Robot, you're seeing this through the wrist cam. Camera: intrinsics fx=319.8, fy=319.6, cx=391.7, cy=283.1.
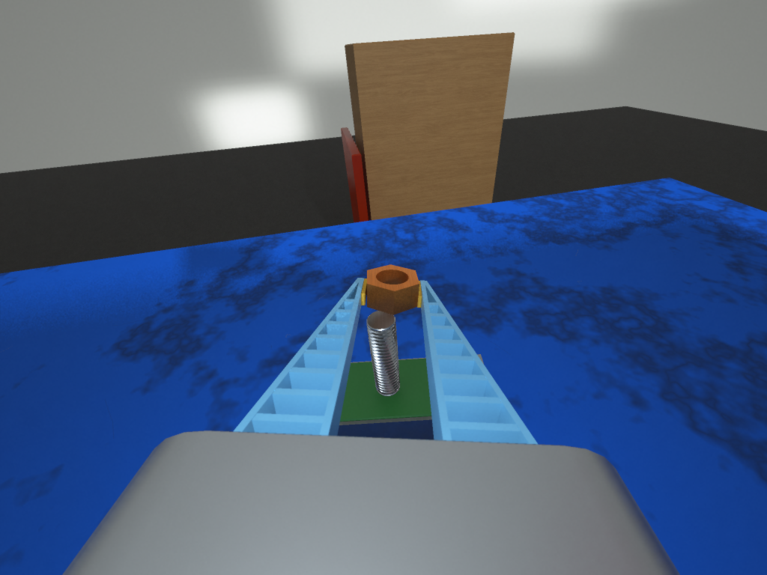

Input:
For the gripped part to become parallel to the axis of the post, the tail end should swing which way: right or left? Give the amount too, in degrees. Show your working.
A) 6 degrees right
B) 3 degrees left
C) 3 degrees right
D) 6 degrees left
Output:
Lower end at (391, 299)
10 mm back along its center line: (392, 283)
If it were straight, that would be at (390, 284)
The difference has a component of 2.0 px right
At about 1.96 px/mm, that's 2.0 / 1.96 = 1.0 mm
Its tail end leans asin(1.0 / 10) = 6° that way, so its lower end points left
Final answer: D
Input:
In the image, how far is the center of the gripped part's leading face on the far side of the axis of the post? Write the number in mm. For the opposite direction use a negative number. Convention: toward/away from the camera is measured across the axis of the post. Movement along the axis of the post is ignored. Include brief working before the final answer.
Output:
Lower end at (391, 299), post at (380, 319)
Gap along the axis ≈ 8.7 mm
Pushed straight on, it lands at (392, 312)
Its miss has a component of 6.4 px away from the camera
Scale that way ≈ 1.26 px/mm
Offset = 6.4 / 1.26 = 5.1 mm
Final answer: 5.1
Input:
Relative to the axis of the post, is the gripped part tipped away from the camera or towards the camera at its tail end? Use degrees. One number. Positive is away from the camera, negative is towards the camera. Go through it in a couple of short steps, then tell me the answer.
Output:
Lower end at (391, 299)
10 mm back along its center line: (392, 283)
If it were straight, that would be at (390, 284)
The difference has a component of 1.7 px away from the camera
At about 1.18 px/mm, that's 1.7 / 1.18 = 1.4 mm
Its tail end leans asin(1.4 / 10) = 8° that way, so its lower end points towards the camera
Final answer: 8
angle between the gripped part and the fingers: 90 degrees
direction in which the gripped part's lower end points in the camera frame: [-0.04, 0.88, 0.47]
